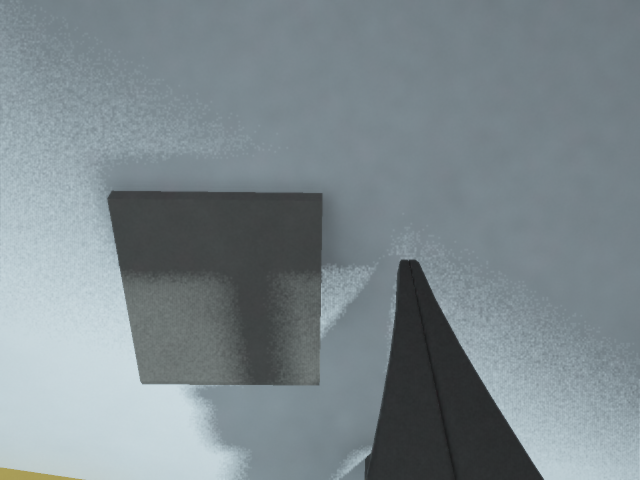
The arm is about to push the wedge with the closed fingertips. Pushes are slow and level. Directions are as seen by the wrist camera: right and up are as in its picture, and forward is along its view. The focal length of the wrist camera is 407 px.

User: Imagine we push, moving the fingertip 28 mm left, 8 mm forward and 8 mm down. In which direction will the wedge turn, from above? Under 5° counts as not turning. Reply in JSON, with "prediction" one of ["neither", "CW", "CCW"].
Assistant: {"prediction": "neither"}

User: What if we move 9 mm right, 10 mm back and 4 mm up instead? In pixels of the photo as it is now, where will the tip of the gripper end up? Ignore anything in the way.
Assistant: [457, 251]

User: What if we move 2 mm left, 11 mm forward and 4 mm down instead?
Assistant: [390, 275]
